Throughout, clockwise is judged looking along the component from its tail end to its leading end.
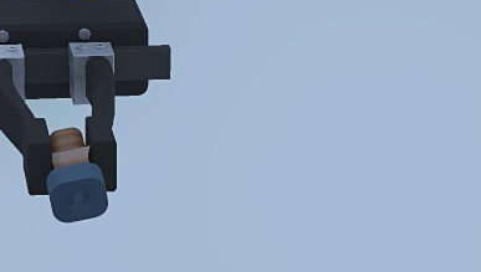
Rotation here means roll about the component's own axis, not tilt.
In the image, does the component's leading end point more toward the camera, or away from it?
toward
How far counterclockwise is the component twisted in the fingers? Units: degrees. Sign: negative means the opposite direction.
-10
